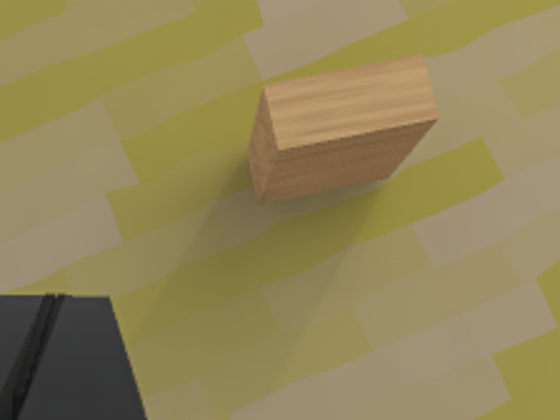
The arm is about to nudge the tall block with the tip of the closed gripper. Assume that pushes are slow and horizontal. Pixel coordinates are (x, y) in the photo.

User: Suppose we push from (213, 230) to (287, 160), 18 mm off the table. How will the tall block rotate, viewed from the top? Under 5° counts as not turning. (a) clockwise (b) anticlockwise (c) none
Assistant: a
